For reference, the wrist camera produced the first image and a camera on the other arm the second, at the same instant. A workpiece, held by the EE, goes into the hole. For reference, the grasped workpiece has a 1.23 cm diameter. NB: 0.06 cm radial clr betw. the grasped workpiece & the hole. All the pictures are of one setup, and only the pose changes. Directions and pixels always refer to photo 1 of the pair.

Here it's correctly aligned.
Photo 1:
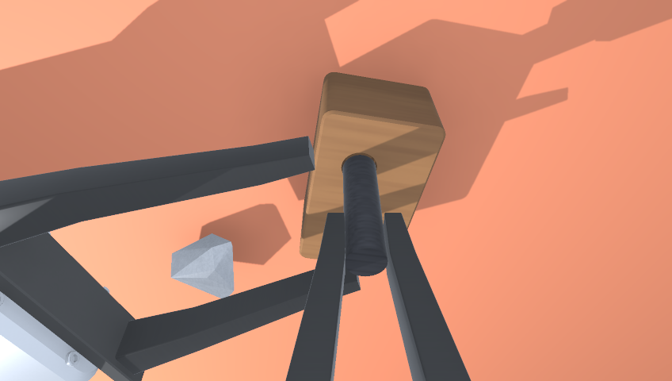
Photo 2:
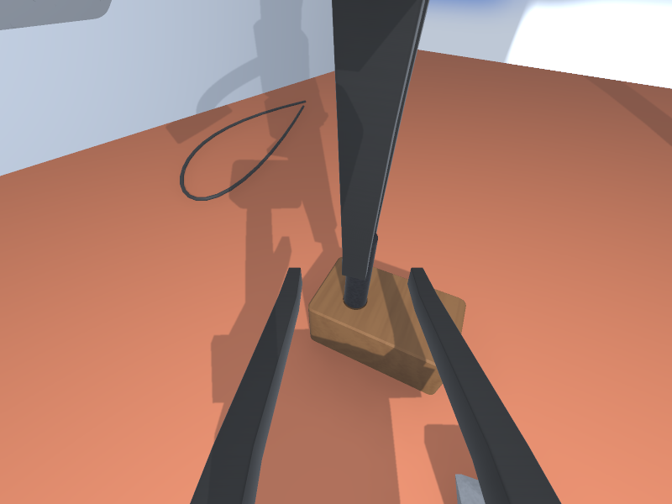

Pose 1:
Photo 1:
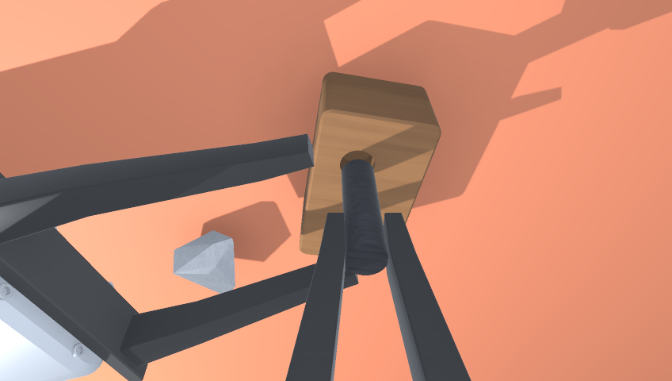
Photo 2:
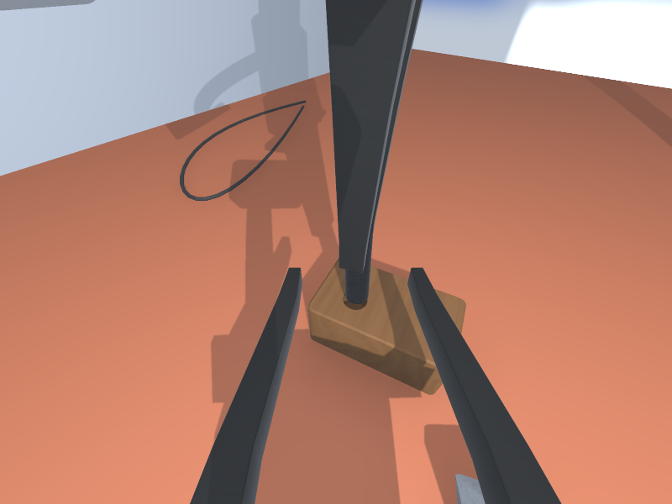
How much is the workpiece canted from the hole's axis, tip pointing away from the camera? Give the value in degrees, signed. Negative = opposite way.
4
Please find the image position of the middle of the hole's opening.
(357, 165)
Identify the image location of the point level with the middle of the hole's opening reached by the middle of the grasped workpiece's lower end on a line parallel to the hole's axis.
(357, 166)
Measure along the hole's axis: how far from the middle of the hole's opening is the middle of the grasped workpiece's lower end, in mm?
4.5 mm

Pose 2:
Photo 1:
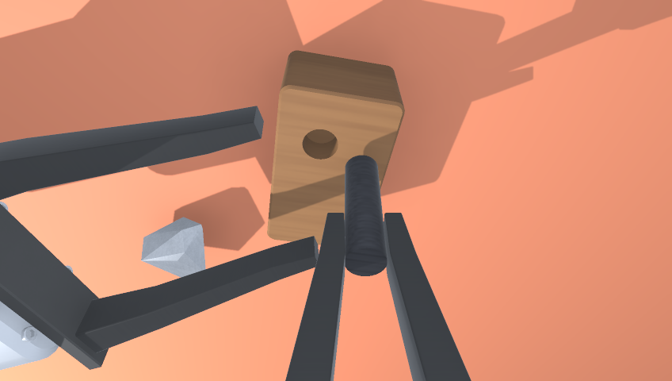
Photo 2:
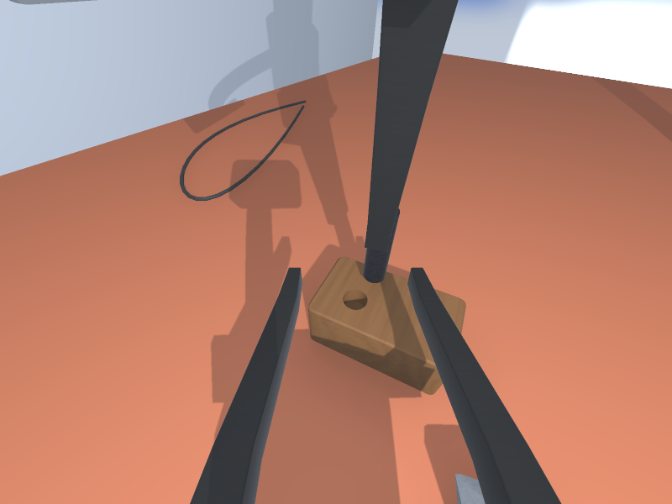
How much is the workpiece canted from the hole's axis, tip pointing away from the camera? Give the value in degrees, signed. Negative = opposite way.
0
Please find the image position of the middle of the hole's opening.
(320, 144)
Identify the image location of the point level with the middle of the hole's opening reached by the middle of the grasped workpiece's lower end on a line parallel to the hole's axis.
(360, 159)
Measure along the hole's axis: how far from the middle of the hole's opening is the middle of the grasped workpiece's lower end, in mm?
5.8 mm
